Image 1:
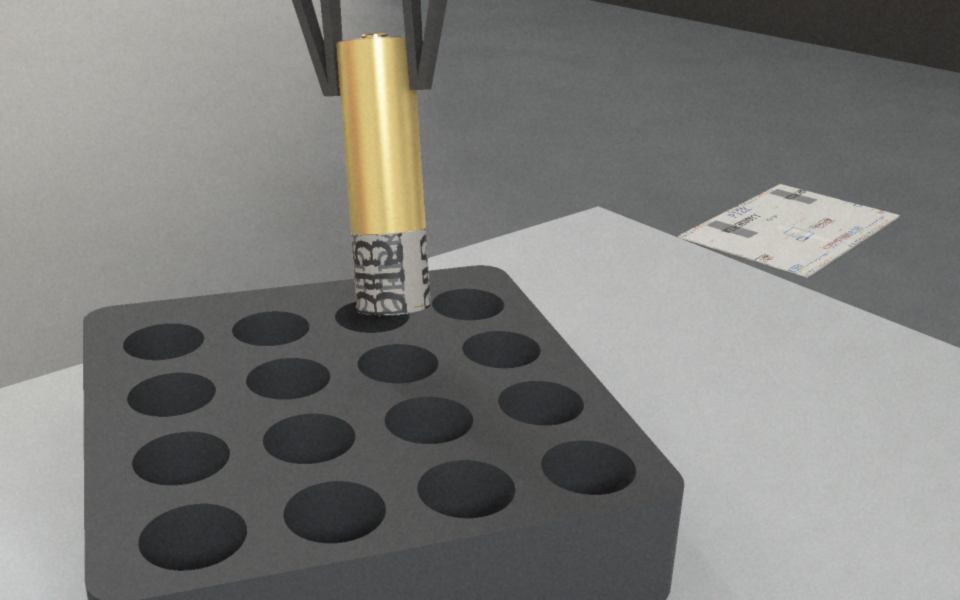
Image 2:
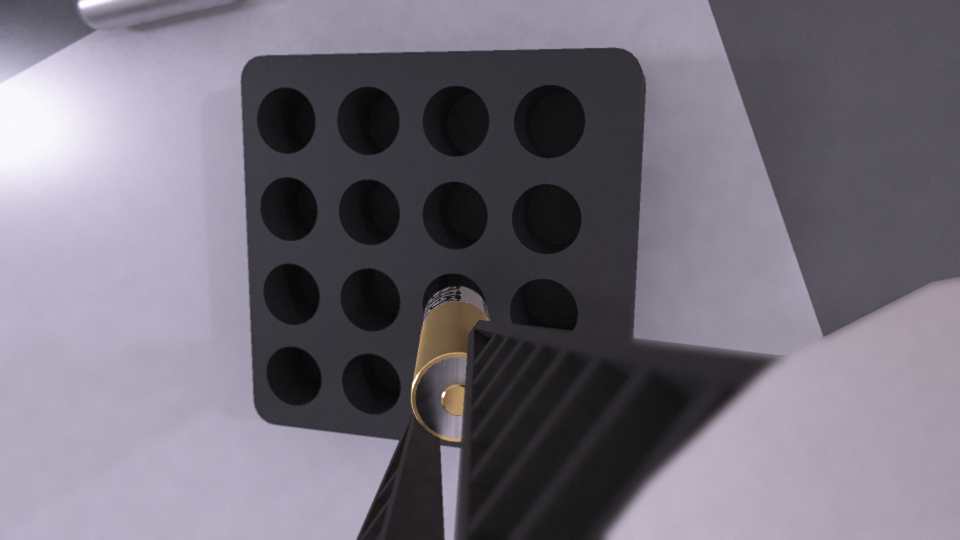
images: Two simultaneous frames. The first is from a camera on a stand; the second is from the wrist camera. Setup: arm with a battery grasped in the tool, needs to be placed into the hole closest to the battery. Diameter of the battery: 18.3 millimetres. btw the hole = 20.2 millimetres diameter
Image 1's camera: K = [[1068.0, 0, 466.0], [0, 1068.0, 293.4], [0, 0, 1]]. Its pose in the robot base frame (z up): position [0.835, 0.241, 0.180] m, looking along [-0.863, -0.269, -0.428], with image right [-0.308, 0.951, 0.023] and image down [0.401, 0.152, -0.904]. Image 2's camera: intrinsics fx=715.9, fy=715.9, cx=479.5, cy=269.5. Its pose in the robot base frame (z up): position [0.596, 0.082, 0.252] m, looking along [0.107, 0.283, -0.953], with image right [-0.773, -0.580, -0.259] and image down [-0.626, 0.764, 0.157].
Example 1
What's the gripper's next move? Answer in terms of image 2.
Tilt the battery's tail end 17.1 degrees to the left, pivoting on its tip. Shift the battery 5 mm to the left. Then push it straight in.
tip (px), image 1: (394, 309)
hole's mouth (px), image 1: (398, 363)
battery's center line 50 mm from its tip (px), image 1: (379, 104)
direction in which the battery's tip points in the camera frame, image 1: [0.06, 0.99, 0.15]
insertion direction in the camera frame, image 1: [-0.02, 0.90, 0.43]
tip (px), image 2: (456, 317)
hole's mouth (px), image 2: (454, 306)
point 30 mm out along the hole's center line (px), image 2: (420, 329)
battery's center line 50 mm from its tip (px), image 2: (457, 373)
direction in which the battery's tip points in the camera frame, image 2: [-0.04, -0.18, 0.98]
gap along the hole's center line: 13 mm
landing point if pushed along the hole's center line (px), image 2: (468, 308)
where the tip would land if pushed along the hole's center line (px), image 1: (394, 354)
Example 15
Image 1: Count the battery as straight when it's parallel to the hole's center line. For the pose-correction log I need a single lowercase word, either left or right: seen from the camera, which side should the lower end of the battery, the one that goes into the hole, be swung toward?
left
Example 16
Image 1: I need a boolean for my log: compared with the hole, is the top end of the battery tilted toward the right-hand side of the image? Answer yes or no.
no
